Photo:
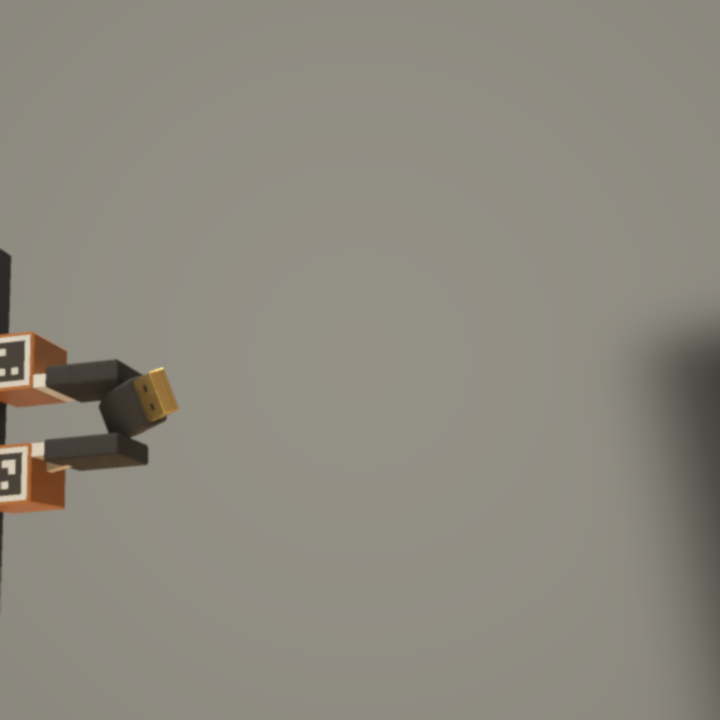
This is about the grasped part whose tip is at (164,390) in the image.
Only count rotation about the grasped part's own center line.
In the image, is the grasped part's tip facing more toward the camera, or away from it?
toward

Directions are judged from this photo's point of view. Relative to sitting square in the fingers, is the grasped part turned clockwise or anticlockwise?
anticlockwise

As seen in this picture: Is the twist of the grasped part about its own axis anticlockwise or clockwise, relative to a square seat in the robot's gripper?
anticlockwise
